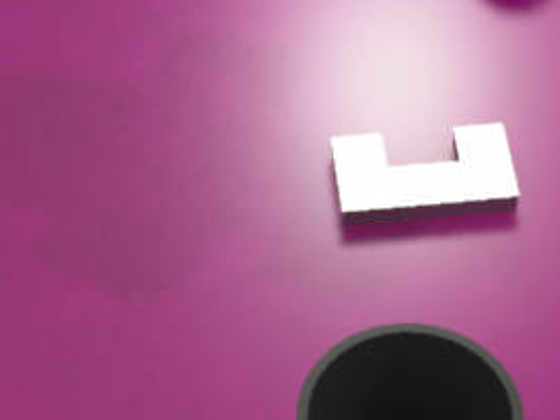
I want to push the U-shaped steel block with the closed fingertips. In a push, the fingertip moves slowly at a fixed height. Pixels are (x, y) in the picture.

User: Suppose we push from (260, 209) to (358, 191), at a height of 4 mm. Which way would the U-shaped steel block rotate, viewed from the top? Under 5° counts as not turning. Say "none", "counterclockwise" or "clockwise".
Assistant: none

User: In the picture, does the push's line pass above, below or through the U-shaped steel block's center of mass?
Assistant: Through it
